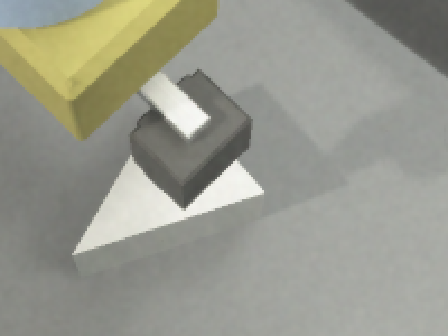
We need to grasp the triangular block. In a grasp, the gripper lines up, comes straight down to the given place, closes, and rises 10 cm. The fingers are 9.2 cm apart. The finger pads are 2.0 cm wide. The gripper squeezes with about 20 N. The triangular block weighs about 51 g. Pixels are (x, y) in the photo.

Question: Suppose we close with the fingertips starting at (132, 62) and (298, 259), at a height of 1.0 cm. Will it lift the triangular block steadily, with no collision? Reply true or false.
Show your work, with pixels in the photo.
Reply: Way in: clear.
The fingers overlap it by 2.8 cm from their tips.
Width at the pads: 4.7 cm
Once gripped, the pads press on it head-on.
Weight: about 51 g
Center of mass: (171, 191), 1.8 cm horizontally from the middle of where it's gripped
The pads can hold that.
Answer: true
